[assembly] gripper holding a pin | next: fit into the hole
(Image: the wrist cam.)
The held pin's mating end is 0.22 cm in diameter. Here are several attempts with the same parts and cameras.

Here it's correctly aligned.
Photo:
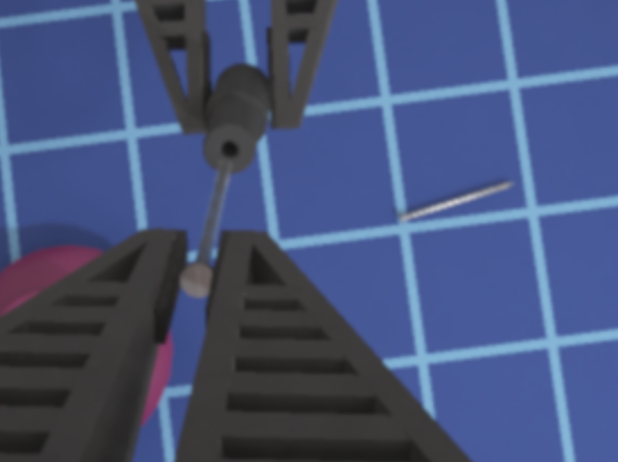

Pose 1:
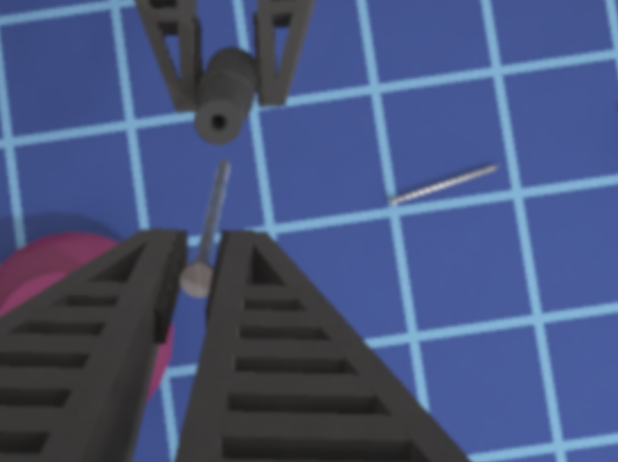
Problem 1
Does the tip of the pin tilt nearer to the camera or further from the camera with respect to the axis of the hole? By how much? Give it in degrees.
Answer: 0°

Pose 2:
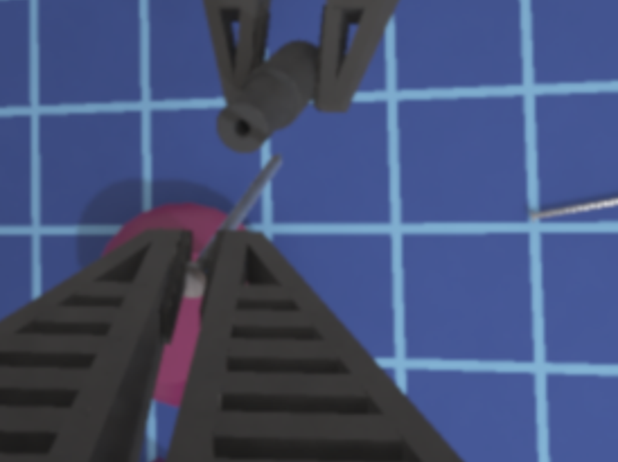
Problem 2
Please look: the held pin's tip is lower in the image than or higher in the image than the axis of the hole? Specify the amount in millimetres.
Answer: Lower, 3.6 mm
